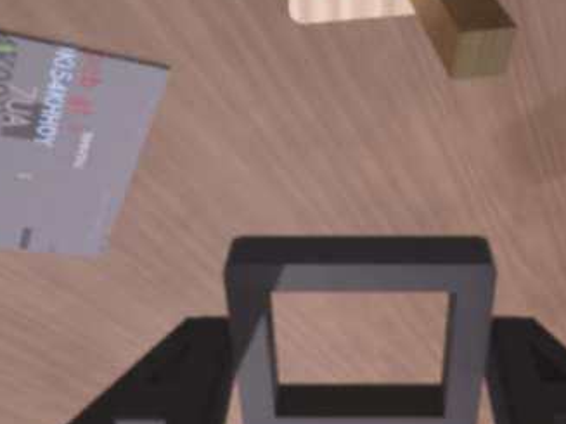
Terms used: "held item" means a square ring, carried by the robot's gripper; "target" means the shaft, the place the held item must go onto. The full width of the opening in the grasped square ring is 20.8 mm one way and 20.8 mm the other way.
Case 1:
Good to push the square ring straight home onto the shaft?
No. Swing the square ring's back end 7° to the right and 16° further from the camera, pivoting on its leading end. Move the square ring 30 mm to the right. Then guide it straight on.
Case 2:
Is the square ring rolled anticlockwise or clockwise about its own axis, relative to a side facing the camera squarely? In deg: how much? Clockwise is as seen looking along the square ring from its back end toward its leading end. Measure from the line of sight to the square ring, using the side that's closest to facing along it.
0°
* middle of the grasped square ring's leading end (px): (360, 325)
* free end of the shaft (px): (483, 54)
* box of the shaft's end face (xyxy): [451, 27, 518, 80]
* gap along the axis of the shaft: 34 mm
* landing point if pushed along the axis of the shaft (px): (314, 127)
